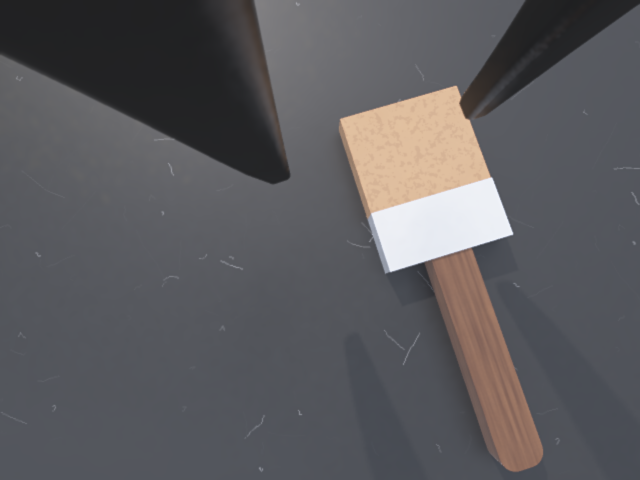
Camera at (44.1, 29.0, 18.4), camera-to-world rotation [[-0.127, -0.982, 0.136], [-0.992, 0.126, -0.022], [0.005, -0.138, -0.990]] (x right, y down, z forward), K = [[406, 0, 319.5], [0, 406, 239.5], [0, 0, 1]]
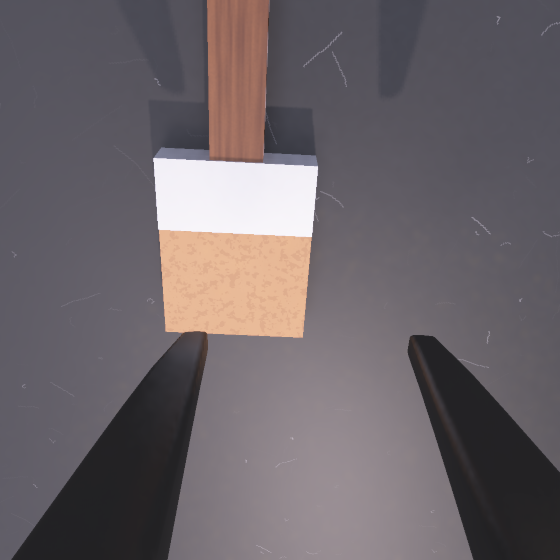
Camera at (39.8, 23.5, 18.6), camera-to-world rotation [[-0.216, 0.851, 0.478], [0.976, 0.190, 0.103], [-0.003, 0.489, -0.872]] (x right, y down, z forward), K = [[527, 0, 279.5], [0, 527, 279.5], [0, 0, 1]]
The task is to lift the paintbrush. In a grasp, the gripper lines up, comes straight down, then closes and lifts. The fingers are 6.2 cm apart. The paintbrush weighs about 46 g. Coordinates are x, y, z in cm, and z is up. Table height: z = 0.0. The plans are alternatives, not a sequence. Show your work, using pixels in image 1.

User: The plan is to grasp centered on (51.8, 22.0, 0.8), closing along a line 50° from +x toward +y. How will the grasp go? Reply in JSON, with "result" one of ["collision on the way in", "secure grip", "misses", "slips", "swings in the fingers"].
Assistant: Open fingertips: (389, 74) and (506, 143)
Their height above the table: 0.8 cm
Way in: clear.
The fingers overlap it by 0.4 cm from their tips.
They meet a corner or a slope.
That's too steep for friction to hold.
Answer: {"result": "slips"}

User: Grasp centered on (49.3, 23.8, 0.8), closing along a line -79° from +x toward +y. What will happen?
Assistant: Open fingertips: (352, 188) and (481, 145)
Their height above the table: 0.8 cm
Way in: clear.
The fingers overlap it by 0.4 cm from their tips.
Width at the pads: 5.4 cm
Once gripped, the pads press on it head-on.
Weight: about 46 g
Center of mass: (441, 237), 3.4 cm horizontally from the middle of where it's gripped
The pads can hold that.
Answer: It's held firmly, and lifts cleanly.

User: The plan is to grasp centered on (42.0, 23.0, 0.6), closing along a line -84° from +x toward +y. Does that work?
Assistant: Open fingertips: (394, 346) and (532, 311)
Their height above the table: 0.6 cm
Way in: clear.
The fingers overlap it by 0.6 cm from their tips.
Width at the pads: 1.7 cm
Once gripped, the pads press on it head-on.
Weight: about 46 g
Center of mass: (441, 237), 4.0 cm horizontally from the middle of where it's gripped
The pads can hold that.
Answer: Yes.

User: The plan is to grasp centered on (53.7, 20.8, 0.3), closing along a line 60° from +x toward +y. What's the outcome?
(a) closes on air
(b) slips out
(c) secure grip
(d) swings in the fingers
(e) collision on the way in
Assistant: Open fingertips: (401, 51) and (524, 97)
Their height above the table: 0.3 cm
Way in: clear.
Between the pads: nothing. They close 0.8 cm to the side of it.
Answer: a

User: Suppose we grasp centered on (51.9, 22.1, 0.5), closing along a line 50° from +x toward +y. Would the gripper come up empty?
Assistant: Open fingertips: (387, 76) and (502, 145)
Their height above the table: 0.5 cm
Way in: clear.
The fingers overlap it by 0.7 cm from their tips.
They meet a corner or a slope.
That's too steep for friction to hold.
Answer: Yes
